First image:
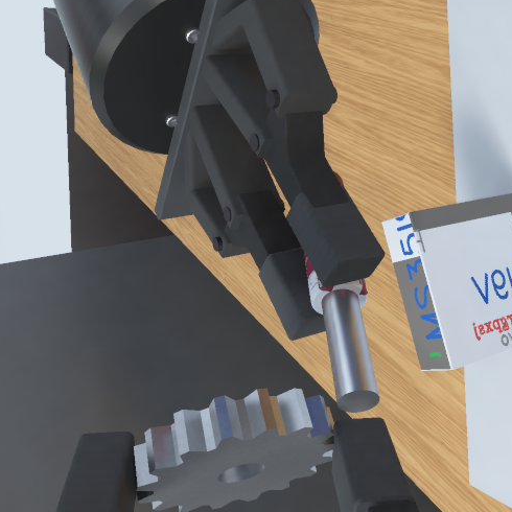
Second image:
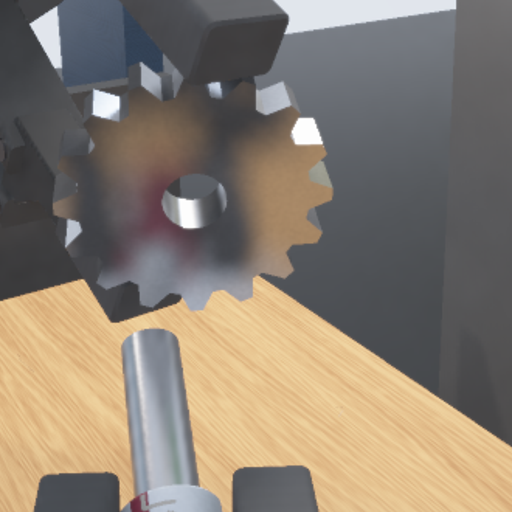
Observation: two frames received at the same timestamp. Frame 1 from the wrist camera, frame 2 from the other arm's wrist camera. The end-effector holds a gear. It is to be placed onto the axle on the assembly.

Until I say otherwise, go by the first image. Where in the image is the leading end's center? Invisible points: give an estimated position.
[233, 435]
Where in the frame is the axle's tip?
[358, 401]
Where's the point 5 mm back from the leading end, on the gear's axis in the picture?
[238, 459]
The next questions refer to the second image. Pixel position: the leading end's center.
[194, 201]
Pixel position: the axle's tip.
[150, 346]
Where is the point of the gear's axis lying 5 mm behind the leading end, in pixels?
[192, 183]
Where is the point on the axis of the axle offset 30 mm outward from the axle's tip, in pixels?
[134, 213]
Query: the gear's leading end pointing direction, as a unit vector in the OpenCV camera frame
[0.10, 0.48, -0.87]
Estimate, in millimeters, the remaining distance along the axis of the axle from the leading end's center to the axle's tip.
6 mm
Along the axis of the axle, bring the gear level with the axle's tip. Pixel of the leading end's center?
[199, 229]
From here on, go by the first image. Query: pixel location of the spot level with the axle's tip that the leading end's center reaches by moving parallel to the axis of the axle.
[233, 410]
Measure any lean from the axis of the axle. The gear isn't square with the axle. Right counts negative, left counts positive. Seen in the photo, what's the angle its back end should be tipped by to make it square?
9°
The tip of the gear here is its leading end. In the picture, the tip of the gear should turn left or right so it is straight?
right
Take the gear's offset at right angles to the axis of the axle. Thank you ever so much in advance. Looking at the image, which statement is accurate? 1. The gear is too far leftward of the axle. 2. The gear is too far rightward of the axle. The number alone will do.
1
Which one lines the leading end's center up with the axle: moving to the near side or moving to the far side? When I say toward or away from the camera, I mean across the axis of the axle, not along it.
far side
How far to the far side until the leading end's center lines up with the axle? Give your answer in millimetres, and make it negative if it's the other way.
2
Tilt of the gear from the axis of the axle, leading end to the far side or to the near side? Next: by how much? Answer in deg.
near side, 8 degrees
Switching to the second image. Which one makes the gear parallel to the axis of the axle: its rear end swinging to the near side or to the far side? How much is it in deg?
near side, 12 degrees
